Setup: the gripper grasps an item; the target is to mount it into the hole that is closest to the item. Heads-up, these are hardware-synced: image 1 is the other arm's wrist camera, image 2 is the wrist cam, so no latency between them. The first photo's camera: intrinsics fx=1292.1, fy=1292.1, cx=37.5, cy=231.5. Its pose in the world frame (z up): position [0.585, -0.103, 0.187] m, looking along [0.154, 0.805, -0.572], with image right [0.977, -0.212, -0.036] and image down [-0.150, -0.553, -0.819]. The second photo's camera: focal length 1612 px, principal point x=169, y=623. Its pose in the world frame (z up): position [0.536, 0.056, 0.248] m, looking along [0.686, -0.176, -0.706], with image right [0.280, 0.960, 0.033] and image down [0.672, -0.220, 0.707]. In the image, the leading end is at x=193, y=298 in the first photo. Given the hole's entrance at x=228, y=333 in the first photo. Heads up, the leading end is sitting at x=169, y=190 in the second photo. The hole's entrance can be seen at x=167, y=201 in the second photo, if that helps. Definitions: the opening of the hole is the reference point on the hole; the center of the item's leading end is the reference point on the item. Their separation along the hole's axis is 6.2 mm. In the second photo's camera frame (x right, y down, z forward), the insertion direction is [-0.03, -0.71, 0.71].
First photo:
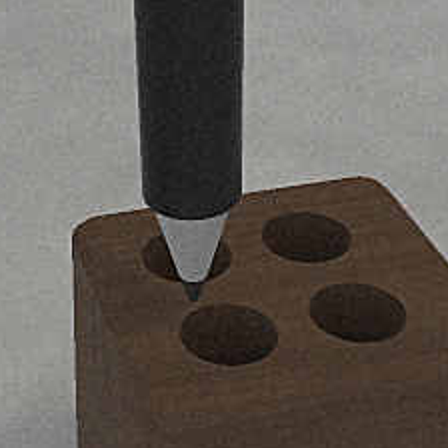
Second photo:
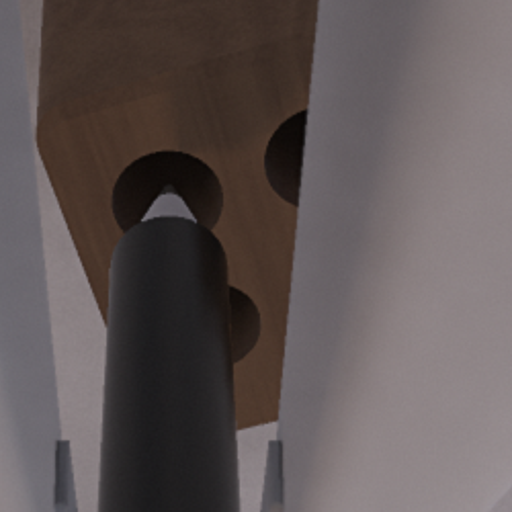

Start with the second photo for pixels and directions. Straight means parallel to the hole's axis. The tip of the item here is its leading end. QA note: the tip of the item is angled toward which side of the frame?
Right
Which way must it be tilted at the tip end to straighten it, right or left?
left
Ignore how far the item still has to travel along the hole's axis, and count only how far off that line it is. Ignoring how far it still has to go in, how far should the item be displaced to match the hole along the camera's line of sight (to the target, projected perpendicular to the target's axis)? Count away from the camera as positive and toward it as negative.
+5 mm
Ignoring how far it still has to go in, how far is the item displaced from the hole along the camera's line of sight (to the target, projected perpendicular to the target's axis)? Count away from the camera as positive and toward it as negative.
-5 mm
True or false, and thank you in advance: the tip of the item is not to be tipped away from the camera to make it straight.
True
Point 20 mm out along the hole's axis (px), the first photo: x=235, y=218
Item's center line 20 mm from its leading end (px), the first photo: x=191, y=182
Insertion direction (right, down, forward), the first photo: [0.04, 0.82, 0.57]
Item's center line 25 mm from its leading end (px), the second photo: x=169, y=299
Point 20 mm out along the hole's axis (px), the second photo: x=173, y=291
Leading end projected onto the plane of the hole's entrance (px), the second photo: x=167, y=164
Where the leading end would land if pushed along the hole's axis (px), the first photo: x=192, y=333
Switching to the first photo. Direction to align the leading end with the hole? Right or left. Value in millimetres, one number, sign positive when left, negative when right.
-5
